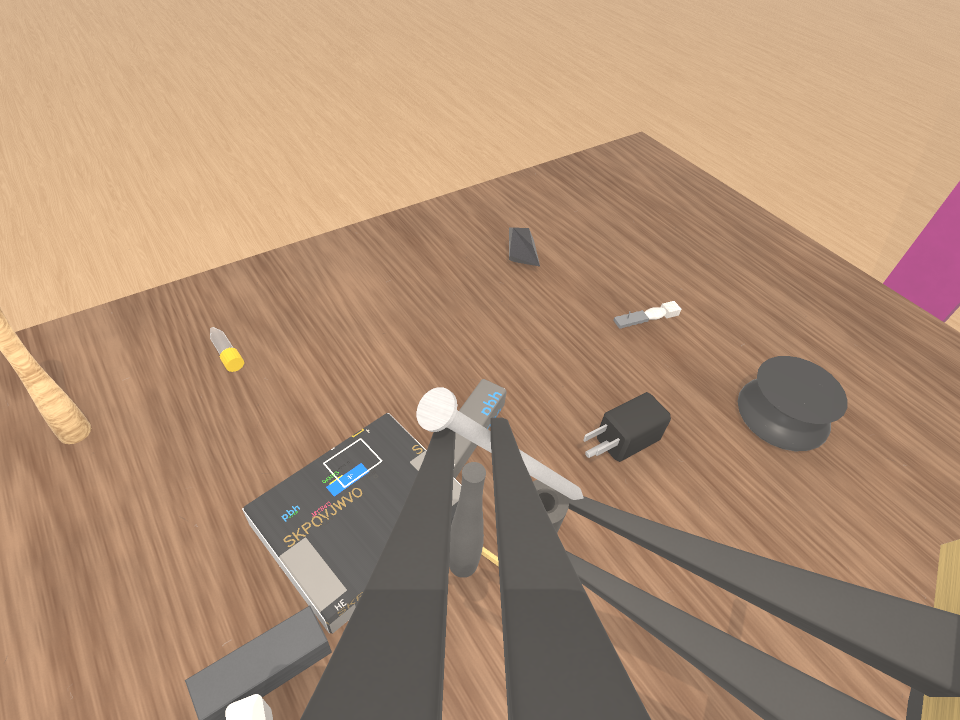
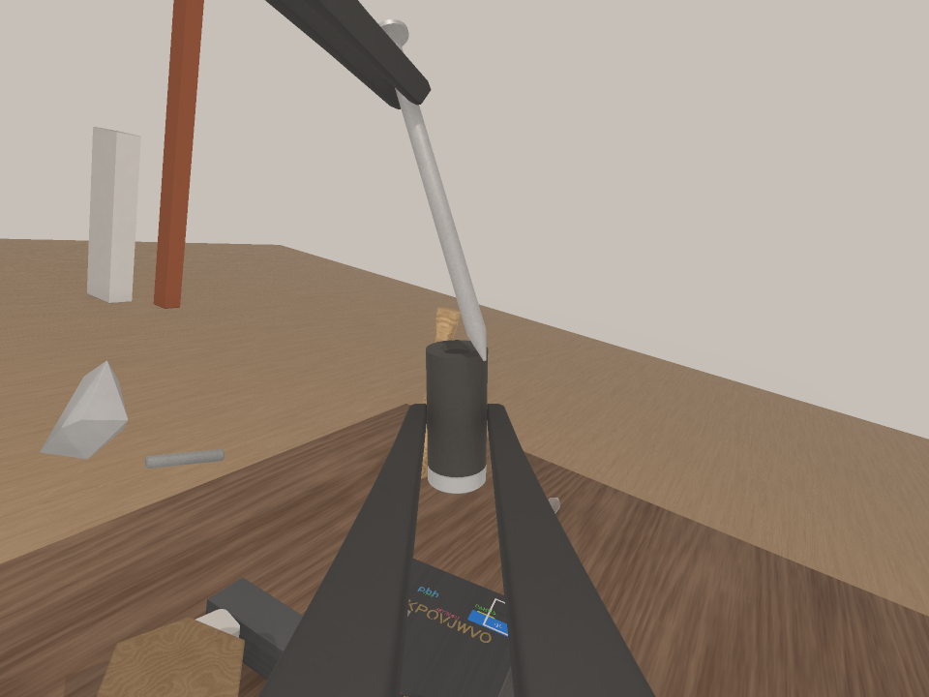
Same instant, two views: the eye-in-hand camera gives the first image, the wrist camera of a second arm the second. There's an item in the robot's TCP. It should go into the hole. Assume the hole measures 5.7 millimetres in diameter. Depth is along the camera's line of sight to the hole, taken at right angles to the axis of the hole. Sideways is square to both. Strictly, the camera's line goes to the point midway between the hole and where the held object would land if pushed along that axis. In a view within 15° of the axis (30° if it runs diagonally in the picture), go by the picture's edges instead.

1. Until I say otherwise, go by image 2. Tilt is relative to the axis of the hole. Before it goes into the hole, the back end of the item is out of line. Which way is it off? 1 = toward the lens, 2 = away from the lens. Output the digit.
2
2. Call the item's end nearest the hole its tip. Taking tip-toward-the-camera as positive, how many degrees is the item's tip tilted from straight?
26.5 degrees
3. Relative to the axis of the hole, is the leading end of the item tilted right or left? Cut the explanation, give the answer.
right
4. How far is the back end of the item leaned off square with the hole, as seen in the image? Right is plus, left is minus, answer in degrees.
-16.5°
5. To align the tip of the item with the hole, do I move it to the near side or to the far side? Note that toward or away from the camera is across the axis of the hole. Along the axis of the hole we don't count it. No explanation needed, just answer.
far side
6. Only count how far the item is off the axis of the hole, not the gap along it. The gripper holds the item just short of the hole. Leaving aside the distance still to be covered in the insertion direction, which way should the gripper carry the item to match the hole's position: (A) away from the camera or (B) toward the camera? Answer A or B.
A
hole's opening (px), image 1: (545, 500)
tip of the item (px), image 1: (582, 497)
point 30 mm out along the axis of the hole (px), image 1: (558, 463)
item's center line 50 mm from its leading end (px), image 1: (500, 447)
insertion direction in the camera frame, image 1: [0.00, 0.51, 0.86]
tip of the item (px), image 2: (485, 360)
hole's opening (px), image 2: (456, 348)
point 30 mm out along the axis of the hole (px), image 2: (456, 206)
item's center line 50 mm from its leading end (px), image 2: (419, 139)
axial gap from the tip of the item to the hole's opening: 0 mm
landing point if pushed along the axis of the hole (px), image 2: (485, 362)
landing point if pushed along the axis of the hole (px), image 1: (582, 497)
